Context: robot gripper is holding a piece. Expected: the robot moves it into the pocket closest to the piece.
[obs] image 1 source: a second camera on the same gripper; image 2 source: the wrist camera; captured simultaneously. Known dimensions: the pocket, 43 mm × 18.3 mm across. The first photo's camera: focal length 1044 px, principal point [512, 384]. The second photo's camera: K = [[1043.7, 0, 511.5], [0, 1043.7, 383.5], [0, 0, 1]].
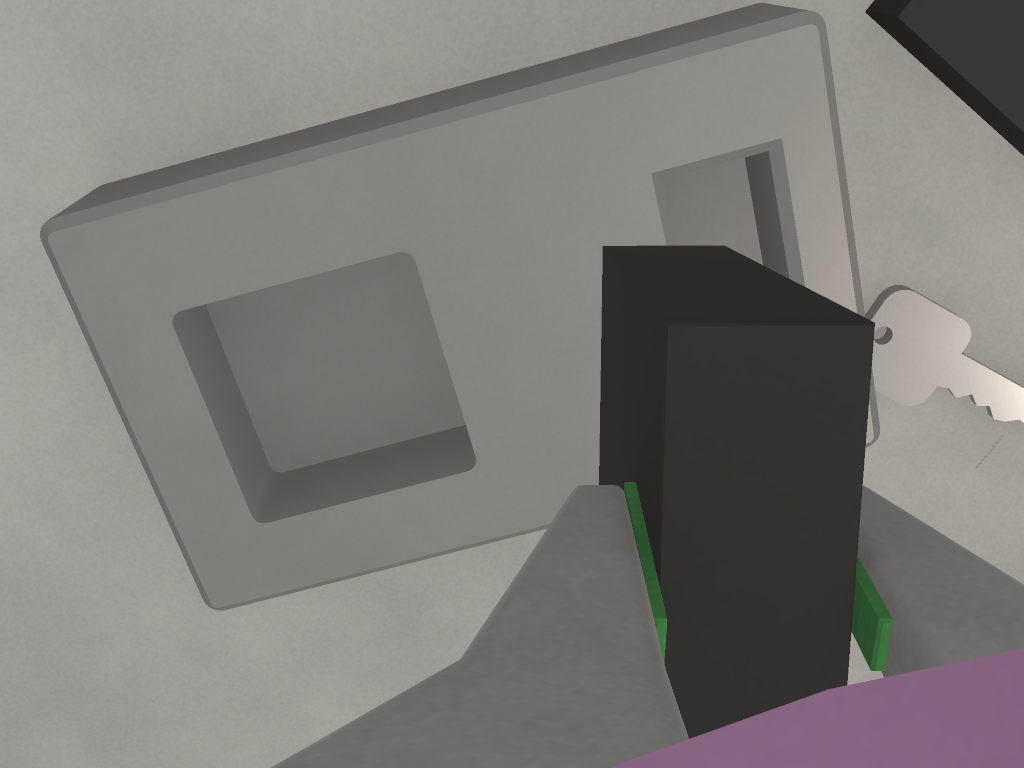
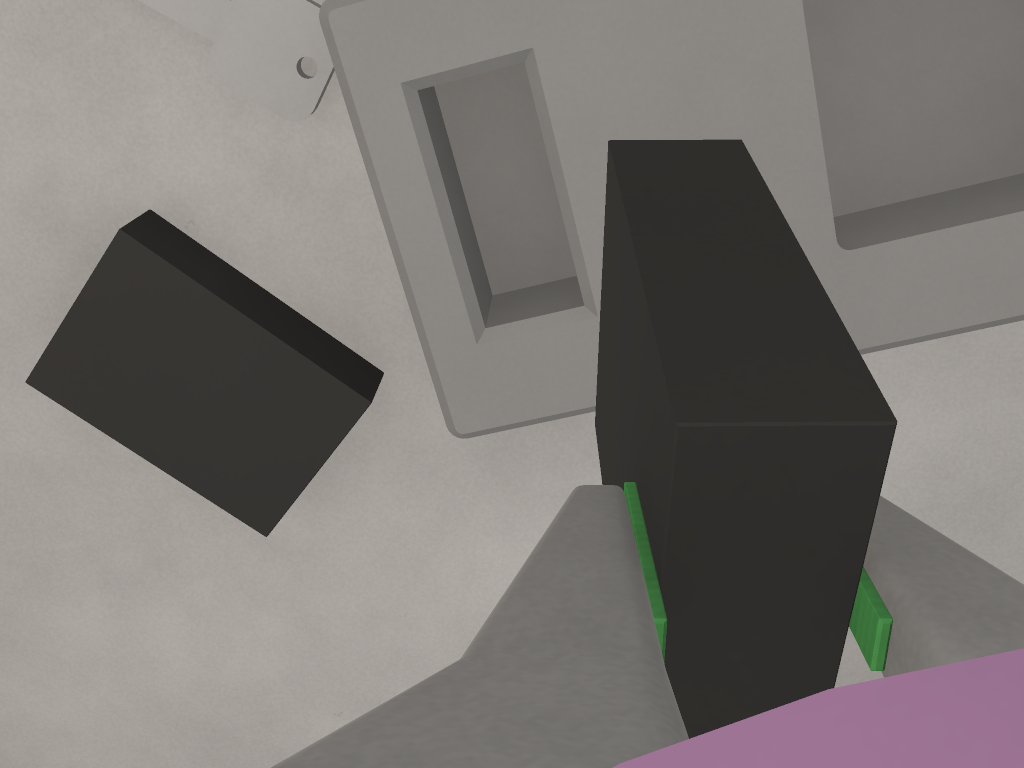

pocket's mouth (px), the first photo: [740, 286]
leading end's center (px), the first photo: [658, 398]
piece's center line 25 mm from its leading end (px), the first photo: [689, 453]
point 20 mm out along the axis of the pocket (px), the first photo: [772, 323]
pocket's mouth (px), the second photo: [503, 204]
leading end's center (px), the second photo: [662, 292]
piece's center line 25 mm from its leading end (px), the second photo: [691, 402]
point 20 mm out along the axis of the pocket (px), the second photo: [495, 236]
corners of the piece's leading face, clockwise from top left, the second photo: [608, 139], [741, 138], [707, 422], [594, 423]
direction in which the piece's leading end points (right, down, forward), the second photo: [0.00, -0.54, 0.84]
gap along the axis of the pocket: 47 mm
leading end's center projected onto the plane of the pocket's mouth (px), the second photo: [639, 204]
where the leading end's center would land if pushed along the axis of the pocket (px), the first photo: [609, 290]

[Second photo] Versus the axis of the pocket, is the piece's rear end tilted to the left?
no

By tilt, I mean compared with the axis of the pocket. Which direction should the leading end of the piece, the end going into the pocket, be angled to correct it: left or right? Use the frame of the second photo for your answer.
right

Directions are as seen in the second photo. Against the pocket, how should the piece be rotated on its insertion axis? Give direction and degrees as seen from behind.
Anticlockwise 14.6°

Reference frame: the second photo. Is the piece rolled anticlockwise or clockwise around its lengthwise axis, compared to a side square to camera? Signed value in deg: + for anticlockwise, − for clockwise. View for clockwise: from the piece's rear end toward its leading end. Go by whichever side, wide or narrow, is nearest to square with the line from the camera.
-17.3

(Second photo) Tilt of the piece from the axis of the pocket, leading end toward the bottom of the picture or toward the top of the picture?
up

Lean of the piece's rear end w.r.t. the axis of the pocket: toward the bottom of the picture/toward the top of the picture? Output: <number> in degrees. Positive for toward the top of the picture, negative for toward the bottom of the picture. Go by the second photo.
-9.3

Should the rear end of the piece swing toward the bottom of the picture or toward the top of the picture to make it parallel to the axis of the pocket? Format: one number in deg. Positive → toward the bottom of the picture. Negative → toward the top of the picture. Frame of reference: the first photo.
9.3

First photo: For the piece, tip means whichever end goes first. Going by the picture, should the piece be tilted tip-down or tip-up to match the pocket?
tip-up

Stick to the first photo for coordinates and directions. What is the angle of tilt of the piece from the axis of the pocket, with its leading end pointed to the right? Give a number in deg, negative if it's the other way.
3.2

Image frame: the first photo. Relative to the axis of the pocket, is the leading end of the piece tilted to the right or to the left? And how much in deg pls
3.2° right
